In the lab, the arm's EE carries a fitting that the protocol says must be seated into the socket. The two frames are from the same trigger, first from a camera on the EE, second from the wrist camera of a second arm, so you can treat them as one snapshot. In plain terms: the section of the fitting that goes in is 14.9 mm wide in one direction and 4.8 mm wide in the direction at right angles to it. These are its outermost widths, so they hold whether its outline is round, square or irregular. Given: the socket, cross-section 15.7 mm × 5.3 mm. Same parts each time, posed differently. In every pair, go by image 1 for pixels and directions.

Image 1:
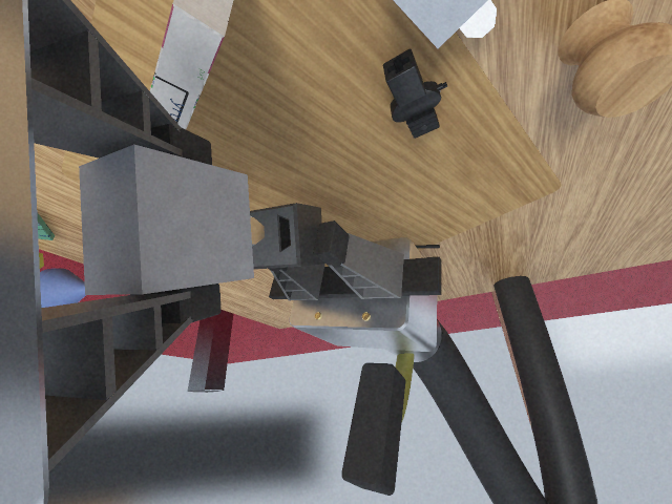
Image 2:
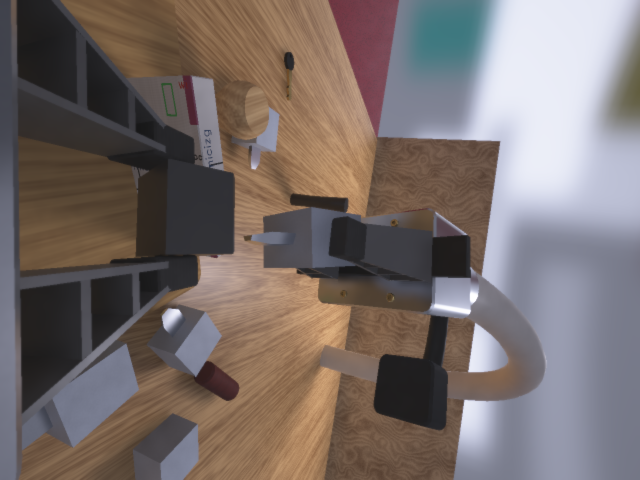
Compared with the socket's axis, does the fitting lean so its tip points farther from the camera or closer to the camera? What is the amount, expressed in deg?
0°
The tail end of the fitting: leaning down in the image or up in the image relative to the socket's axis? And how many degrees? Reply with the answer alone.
0°
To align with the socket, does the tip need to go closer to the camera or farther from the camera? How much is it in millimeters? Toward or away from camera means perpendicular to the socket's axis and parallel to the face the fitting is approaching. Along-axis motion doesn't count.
0.0 mm

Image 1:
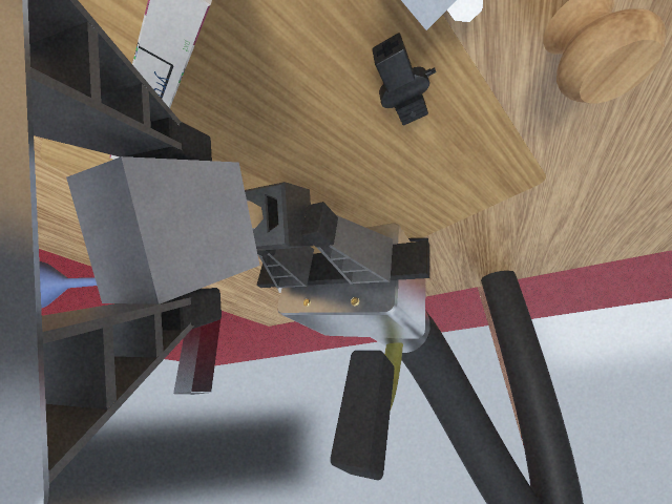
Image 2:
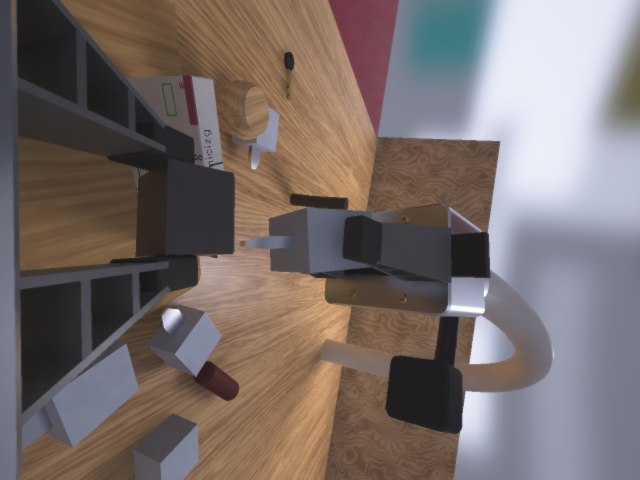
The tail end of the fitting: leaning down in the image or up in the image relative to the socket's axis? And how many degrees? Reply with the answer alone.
11° down
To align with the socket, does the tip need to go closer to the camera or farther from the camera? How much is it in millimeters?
2.8 mm farther

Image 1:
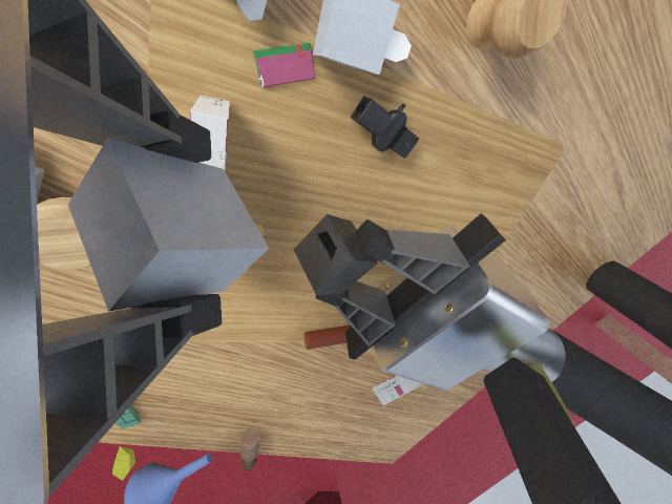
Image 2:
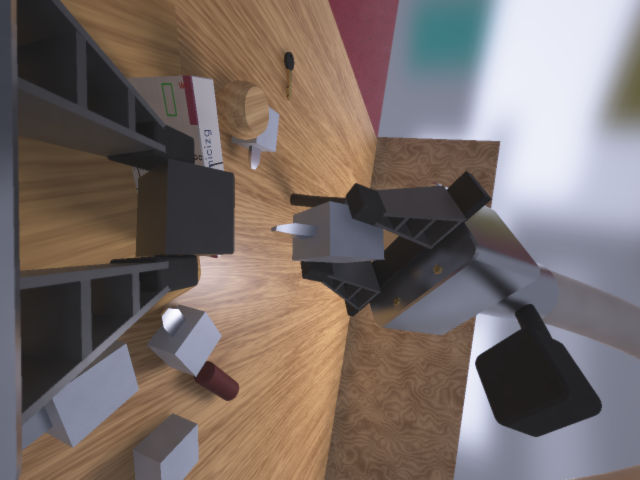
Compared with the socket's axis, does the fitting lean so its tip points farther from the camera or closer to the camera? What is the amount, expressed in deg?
11° farther
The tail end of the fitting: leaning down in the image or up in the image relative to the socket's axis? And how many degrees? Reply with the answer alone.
5° down
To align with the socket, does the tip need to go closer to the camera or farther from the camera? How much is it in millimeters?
8.0 mm closer

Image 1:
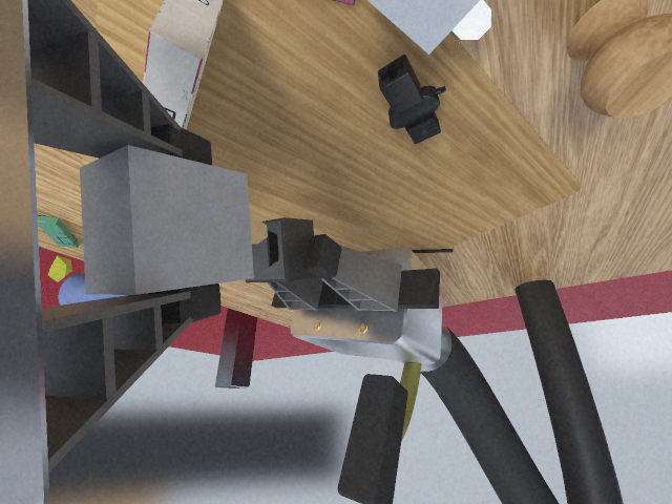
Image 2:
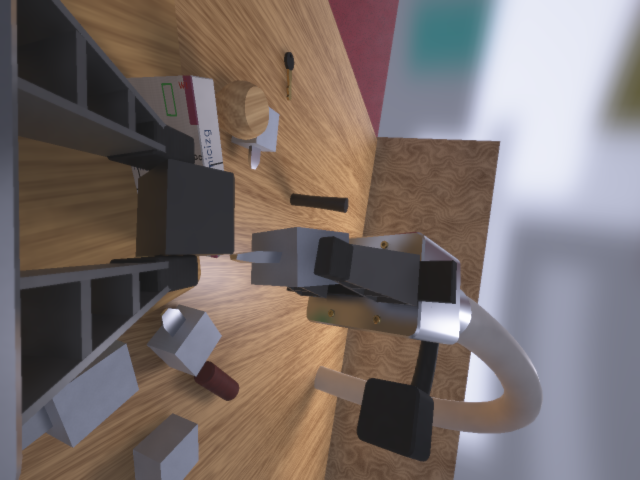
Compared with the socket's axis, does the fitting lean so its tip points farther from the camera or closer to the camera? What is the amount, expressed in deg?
1° farther
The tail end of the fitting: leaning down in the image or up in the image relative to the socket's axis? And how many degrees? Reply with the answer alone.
0°
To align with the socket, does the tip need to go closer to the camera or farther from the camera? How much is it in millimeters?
7.0 mm farther

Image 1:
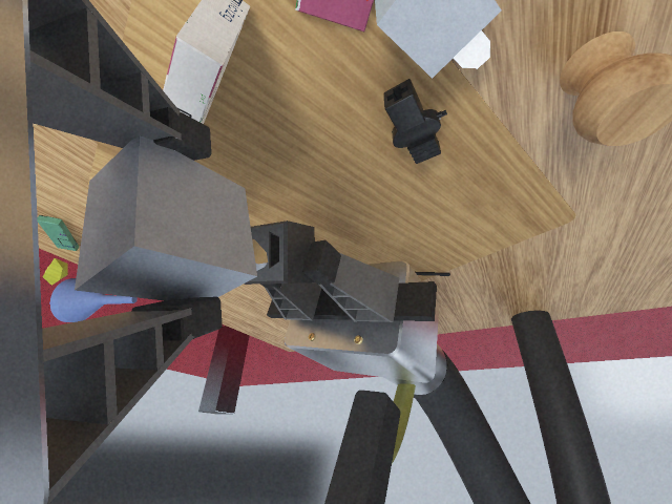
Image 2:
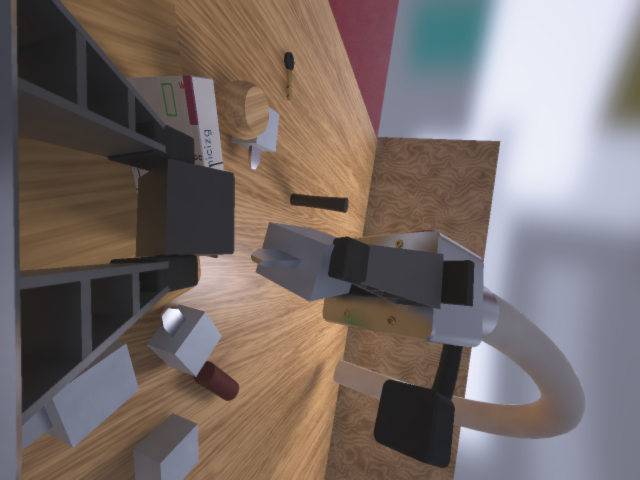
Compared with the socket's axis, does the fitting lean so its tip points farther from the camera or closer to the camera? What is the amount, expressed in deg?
1° closer
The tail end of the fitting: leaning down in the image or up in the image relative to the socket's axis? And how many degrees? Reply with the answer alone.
10° up
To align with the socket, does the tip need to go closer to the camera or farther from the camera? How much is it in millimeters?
9.7 mm farther
